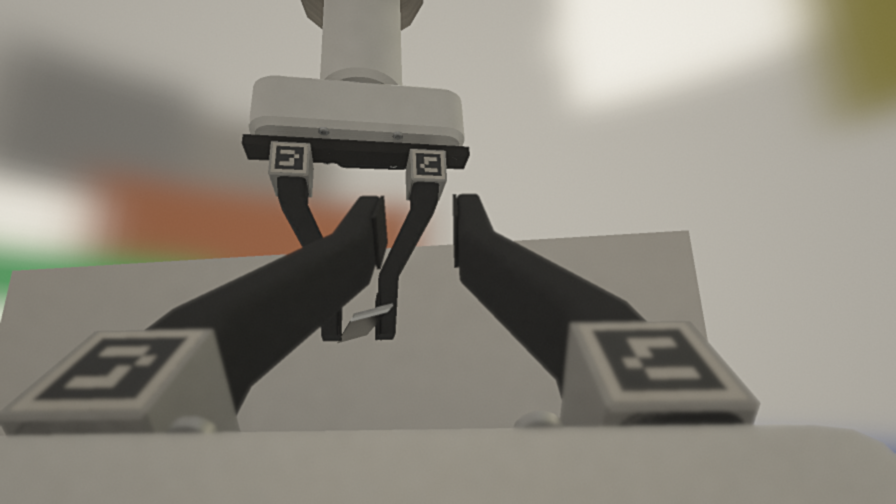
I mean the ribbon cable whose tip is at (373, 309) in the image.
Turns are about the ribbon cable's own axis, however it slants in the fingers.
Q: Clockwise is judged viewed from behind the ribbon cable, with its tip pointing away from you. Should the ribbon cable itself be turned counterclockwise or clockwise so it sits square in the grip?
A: Counterclockwise
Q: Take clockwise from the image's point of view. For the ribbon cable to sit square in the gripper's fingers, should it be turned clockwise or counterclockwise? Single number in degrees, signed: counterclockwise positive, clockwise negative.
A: -16
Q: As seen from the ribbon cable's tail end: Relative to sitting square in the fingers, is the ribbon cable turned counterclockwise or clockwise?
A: Clockwise
